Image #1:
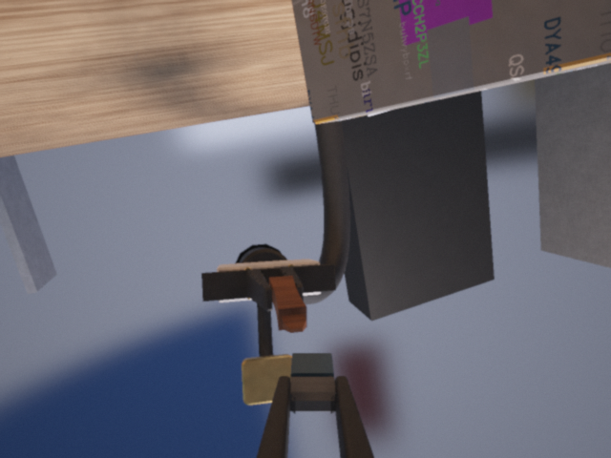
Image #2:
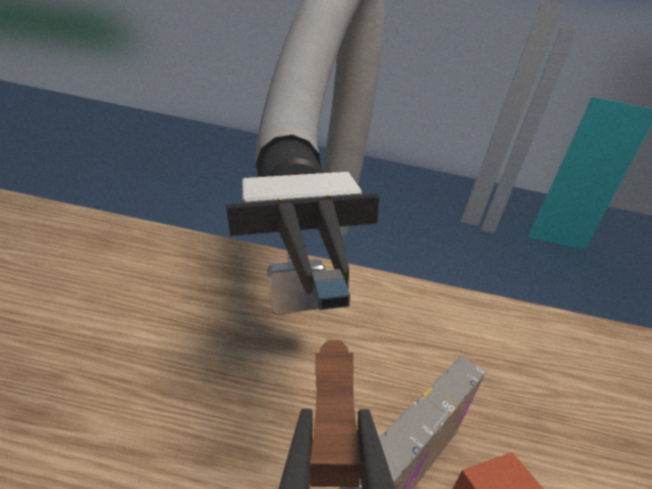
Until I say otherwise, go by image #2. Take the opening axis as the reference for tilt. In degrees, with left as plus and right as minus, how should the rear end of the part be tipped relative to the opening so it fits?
-10.9°
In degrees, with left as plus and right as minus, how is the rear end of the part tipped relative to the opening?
+10.9°
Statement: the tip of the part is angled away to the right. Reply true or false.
true
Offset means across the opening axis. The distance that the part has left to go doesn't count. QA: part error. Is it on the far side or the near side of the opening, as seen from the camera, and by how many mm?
Near side, 5.0 mm
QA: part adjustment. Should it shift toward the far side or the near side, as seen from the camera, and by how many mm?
Far side, 5.0 mm
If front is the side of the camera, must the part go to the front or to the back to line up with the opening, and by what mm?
To the back, 5.0 mm.
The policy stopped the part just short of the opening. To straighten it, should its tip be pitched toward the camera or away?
Its tip should be pitched toward the camera.
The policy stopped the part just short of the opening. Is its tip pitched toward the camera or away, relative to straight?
Its tip is pitched away from the camera.
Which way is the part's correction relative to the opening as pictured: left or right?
Right
